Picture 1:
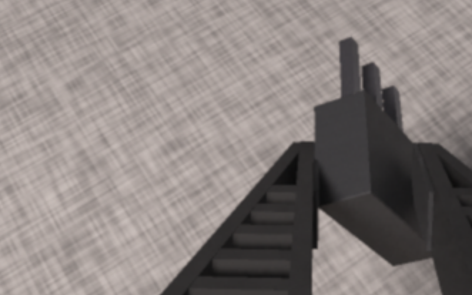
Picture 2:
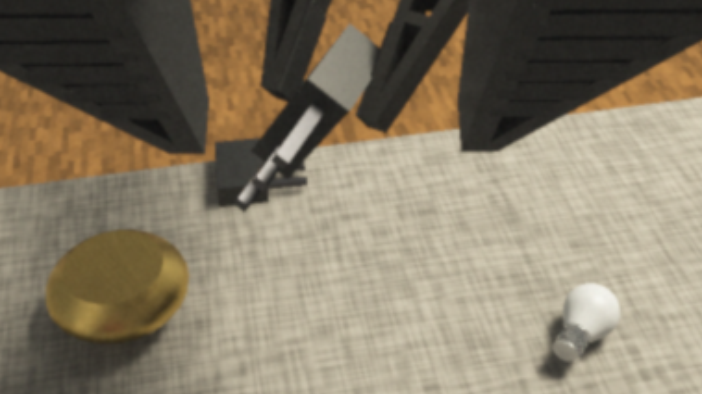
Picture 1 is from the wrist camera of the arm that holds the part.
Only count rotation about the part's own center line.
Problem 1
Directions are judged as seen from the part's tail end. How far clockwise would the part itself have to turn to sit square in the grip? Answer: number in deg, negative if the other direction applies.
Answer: 30.3
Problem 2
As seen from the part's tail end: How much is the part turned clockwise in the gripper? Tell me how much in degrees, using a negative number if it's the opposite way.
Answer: -30.3
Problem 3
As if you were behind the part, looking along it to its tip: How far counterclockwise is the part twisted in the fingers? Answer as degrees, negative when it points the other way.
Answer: 30.3
